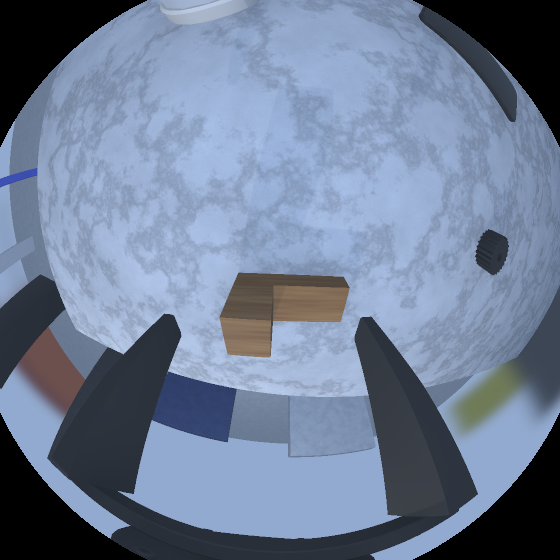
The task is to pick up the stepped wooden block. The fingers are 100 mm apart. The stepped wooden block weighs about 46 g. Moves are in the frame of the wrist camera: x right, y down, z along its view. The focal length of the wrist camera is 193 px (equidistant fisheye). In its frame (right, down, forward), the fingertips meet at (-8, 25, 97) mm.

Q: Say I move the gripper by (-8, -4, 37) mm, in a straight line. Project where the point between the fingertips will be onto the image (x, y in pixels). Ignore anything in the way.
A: (256, 310)

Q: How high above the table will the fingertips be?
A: 24 mm

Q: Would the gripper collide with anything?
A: No

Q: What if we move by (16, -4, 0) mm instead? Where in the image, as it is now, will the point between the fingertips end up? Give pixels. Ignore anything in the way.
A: (294, 322)

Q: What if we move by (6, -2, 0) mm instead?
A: (274, 326)

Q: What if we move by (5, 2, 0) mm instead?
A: (273, 334)

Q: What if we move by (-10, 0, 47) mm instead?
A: (255, 313)

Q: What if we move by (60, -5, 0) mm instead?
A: (372, 317)

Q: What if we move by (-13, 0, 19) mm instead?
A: (245, 321)

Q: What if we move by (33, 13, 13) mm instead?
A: (320, 344)
